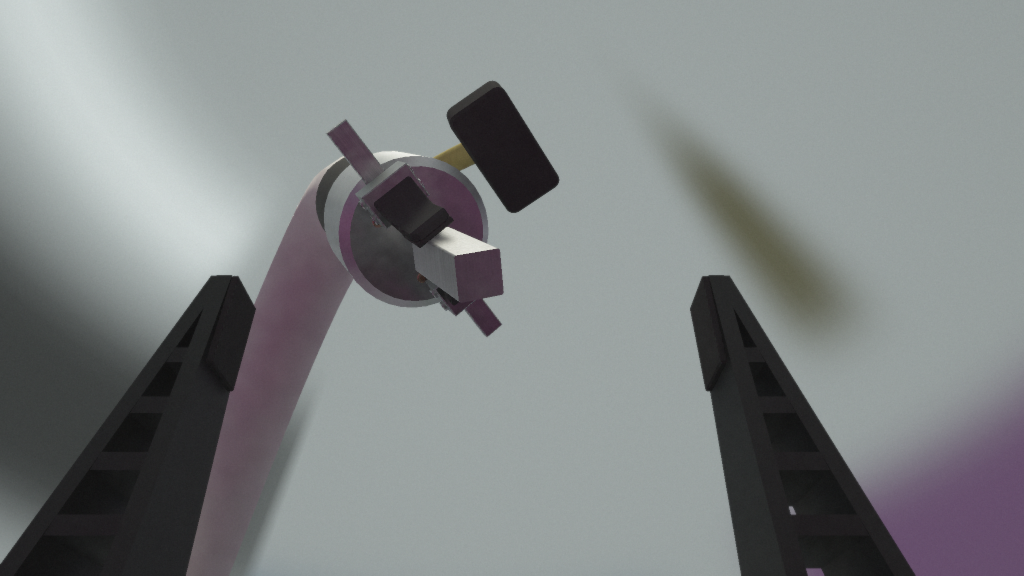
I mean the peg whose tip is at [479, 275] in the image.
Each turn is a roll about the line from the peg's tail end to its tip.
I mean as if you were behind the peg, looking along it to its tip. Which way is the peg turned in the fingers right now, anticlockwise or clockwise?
Anticlockwise
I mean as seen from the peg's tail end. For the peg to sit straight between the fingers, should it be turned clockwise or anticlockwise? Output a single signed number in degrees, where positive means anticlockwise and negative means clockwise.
-31
